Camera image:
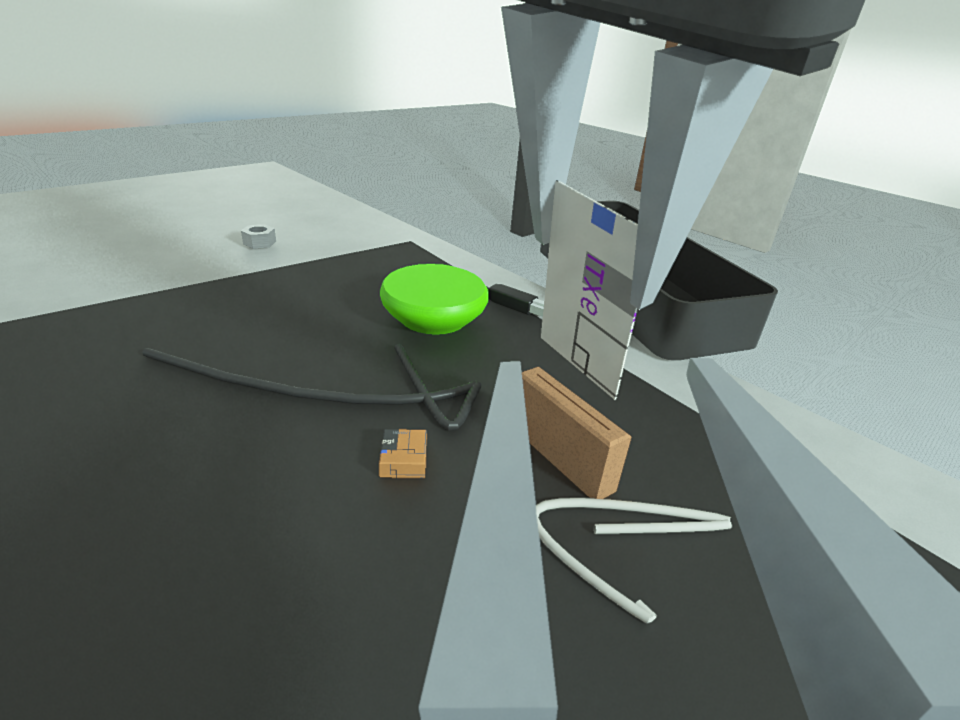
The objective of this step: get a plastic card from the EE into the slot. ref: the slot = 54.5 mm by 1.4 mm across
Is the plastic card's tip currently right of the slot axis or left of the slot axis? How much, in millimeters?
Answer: left, 0.5 mm
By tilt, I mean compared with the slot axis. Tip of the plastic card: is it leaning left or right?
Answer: Right.
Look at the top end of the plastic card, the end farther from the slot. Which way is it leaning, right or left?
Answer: Left
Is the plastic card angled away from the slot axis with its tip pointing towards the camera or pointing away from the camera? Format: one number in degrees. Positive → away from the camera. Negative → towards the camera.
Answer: 11
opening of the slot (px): (570, 400)
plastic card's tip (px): (576, 366)
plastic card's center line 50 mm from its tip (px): (589, 282)
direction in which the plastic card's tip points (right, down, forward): [0.00, 0.74, 0.67]
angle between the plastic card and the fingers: 0°
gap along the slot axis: 19.5 mm
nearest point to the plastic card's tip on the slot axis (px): (576, 368)
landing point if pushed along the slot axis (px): (570, 398)
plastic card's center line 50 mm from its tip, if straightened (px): (594, 272)
